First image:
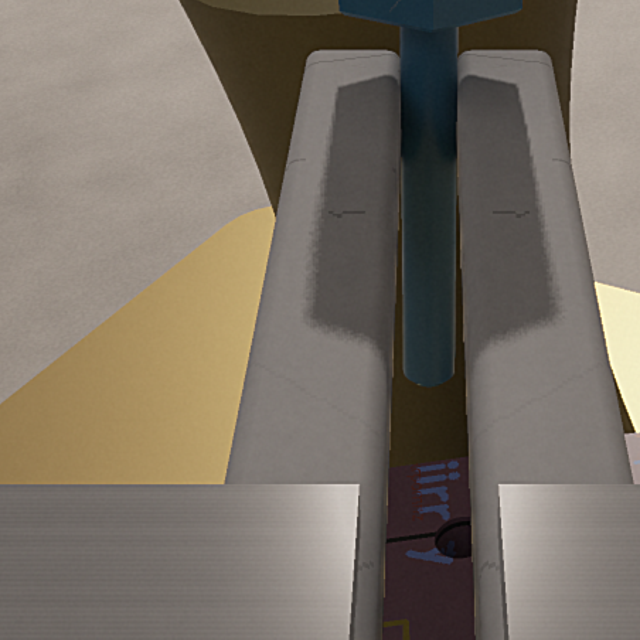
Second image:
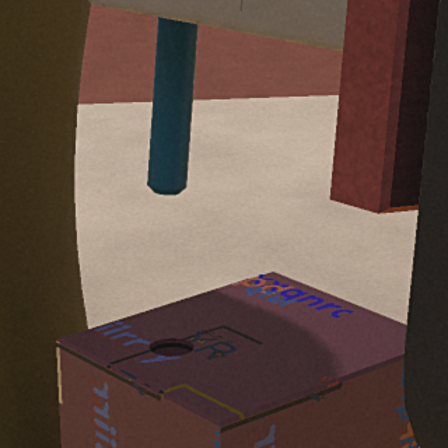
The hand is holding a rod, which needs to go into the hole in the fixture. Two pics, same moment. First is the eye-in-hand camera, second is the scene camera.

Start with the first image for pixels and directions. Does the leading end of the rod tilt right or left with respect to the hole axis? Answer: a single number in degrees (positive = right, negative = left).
-9
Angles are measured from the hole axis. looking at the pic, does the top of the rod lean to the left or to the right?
right
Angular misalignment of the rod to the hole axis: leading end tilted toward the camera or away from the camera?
toward
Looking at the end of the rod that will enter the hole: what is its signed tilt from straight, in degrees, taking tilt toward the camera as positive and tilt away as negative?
2°
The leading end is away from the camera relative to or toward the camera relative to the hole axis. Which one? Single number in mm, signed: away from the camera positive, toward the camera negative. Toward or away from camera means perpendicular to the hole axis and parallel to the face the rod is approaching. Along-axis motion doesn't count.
0.0
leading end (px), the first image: (428, 376)
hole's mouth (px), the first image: (462, 537)
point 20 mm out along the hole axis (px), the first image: (434, 390)
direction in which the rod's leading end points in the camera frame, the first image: [0.00, 0.91, 0.42]
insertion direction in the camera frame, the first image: [0.15, 0.87, 0.46]
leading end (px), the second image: (166, 192)
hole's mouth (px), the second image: (171, 347)
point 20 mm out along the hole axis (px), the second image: (168, 205)
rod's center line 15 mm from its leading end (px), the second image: (174, 77)
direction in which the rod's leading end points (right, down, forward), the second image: [-0.04, 0.97, 0.22]
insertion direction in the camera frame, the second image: [0.06, 0.94, 0.33]
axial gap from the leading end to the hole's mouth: 21.8 mm
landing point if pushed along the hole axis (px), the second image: (170, 347)
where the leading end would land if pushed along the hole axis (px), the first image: (459, 538)
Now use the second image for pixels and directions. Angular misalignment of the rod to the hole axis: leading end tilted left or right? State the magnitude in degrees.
left, 5°
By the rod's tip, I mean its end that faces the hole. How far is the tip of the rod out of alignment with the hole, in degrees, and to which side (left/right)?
5 degrees, left
